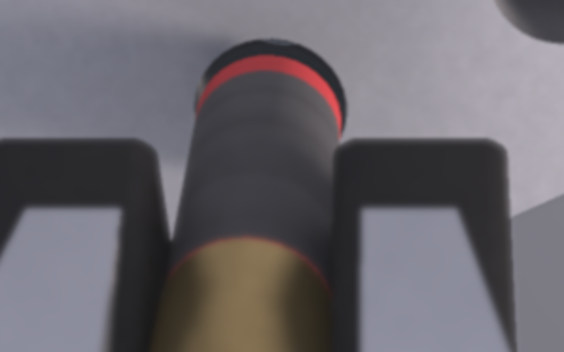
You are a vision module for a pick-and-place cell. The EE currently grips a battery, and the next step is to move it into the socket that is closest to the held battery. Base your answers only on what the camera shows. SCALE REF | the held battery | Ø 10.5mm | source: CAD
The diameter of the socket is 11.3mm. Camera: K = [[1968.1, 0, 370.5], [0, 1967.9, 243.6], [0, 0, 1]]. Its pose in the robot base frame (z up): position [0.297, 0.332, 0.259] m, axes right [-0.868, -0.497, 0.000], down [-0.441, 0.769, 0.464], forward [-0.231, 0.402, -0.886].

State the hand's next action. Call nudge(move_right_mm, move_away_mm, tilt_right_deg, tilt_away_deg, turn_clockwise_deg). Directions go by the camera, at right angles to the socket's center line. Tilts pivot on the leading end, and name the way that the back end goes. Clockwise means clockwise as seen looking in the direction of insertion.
nudge(0.1, -0.3, 0, 0, 0)
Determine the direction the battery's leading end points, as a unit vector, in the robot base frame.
[0.00, 0.00, -1.00]
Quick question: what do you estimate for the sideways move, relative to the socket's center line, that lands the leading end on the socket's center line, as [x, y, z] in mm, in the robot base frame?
[0.0, -0.3, 0.0]
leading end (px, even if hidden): (268, 120)
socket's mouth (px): (270, 109)
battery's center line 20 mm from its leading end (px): (254, 248)
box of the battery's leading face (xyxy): [200, 56, 337, 182]
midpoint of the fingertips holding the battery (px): (252, 216)
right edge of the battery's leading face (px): (337, 128)
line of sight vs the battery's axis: 24°
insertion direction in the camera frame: [0.00, -0.46, 0.89]
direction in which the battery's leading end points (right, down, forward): [0.00, -0.46, 0.89]
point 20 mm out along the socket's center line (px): (256, 234)
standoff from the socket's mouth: 1.4 mm
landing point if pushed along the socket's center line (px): (269, 113)
